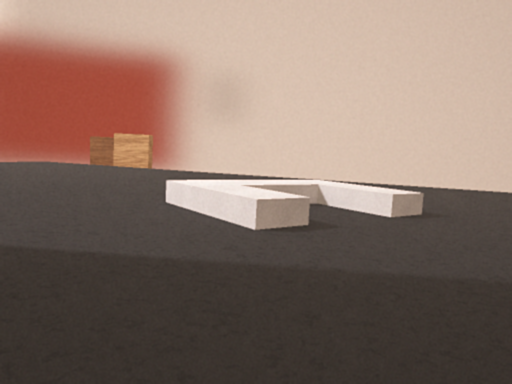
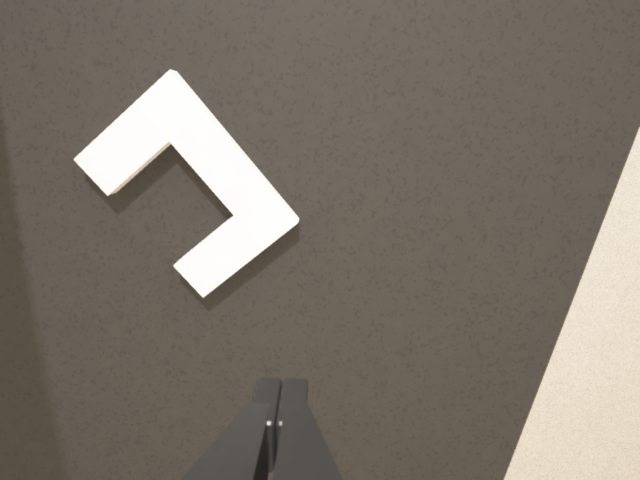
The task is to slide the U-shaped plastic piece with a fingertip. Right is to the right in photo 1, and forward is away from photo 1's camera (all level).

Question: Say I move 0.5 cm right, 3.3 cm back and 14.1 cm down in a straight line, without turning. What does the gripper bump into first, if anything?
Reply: Nothing
